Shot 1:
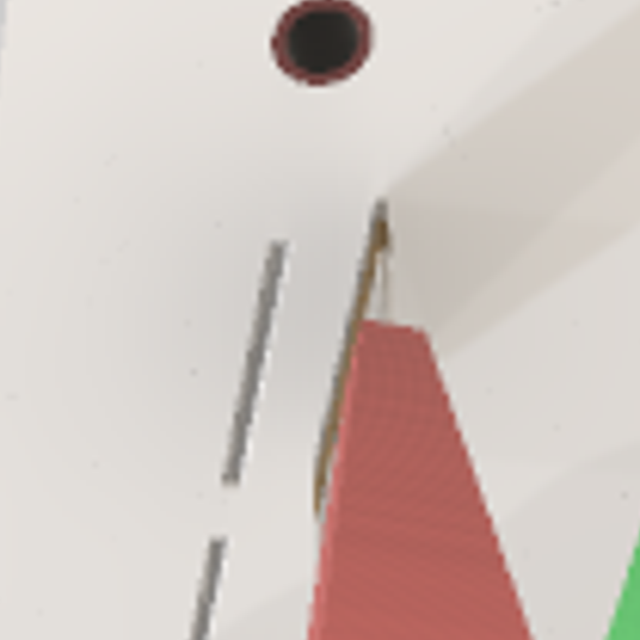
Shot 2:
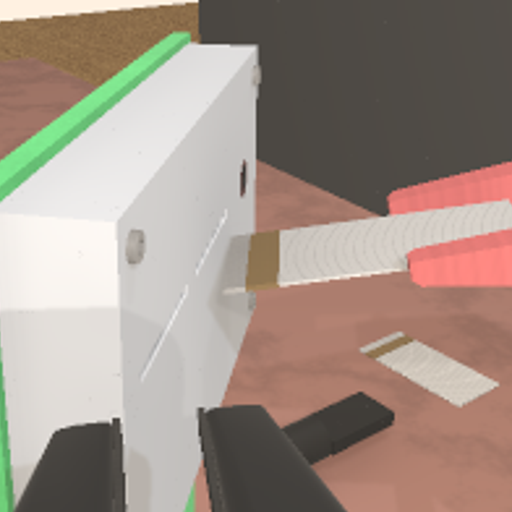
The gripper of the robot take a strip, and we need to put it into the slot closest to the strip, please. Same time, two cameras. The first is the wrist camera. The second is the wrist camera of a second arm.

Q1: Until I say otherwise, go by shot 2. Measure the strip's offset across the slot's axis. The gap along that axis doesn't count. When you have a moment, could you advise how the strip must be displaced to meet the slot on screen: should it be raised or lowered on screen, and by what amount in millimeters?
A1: Raised, 4.2 mm
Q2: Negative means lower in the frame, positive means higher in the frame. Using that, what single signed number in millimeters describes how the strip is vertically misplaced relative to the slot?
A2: -4.2 mm
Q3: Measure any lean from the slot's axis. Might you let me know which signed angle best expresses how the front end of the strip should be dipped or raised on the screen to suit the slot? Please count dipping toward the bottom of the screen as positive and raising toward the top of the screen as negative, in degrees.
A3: -12°
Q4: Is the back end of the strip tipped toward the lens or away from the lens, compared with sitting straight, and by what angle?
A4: Away from the lens, 3°
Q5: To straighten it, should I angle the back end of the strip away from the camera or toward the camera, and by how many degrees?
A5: Toward the camera, 3 degrees
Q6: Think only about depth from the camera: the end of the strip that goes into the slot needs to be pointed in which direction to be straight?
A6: Away from the camera
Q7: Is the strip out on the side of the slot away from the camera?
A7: Yes
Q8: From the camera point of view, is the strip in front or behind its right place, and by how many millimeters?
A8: Behind, 8.3 mm
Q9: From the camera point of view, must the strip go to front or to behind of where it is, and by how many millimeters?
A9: To front, 8.3 mm
